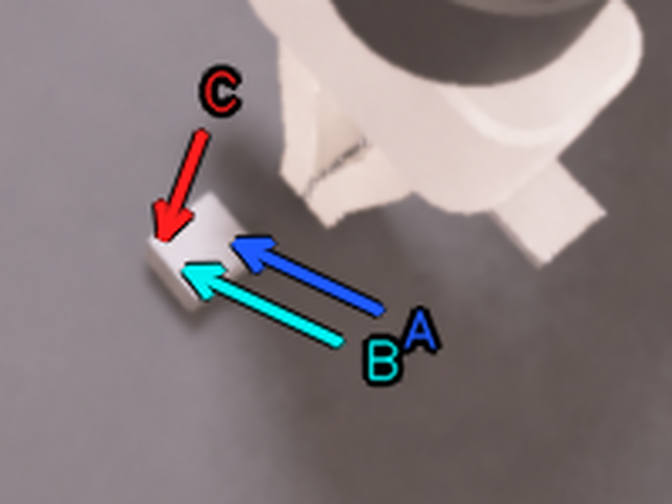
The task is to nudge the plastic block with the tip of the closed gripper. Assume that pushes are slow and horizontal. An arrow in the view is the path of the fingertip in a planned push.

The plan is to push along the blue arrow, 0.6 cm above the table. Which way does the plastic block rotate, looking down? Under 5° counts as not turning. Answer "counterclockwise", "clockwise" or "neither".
counterclockwise
